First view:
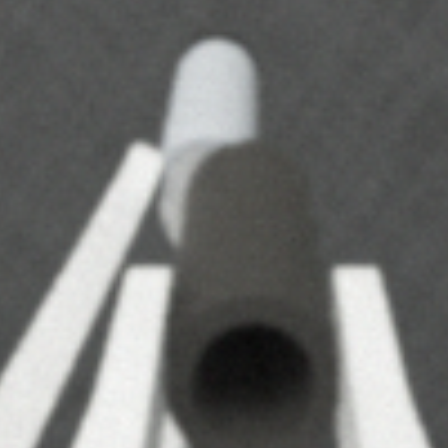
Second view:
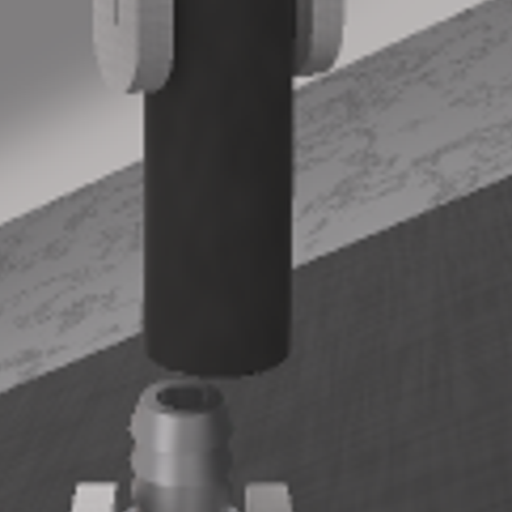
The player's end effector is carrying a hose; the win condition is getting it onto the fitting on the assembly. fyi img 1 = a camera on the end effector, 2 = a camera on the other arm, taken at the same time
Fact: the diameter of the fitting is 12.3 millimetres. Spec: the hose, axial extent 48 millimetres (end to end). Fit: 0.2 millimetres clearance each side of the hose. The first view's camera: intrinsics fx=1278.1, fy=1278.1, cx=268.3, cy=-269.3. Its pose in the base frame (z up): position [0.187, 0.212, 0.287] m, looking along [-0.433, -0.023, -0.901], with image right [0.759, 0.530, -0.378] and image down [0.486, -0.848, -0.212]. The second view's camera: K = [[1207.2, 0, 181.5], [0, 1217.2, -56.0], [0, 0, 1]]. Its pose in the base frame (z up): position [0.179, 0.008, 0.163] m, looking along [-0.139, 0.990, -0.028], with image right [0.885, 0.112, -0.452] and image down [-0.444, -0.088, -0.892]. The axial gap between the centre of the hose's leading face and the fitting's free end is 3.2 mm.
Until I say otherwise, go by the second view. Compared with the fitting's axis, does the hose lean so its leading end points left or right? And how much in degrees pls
0 deg

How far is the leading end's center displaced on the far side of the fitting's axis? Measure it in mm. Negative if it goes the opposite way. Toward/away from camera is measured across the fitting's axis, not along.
6.4

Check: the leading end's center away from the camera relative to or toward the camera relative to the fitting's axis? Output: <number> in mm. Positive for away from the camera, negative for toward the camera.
6.4

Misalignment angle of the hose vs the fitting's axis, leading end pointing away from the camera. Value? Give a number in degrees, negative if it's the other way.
-1
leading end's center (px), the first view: (248, 204)
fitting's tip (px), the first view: (202, 222)
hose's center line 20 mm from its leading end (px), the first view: (250, 265)
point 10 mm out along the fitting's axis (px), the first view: (198, 253)
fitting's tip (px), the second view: (181, 396)
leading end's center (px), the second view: (216, 347)
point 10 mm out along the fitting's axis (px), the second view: (181, 314)
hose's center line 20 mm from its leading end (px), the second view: (218, 186)
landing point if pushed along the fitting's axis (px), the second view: (216, 373)
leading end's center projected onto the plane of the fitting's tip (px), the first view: (248, 195)
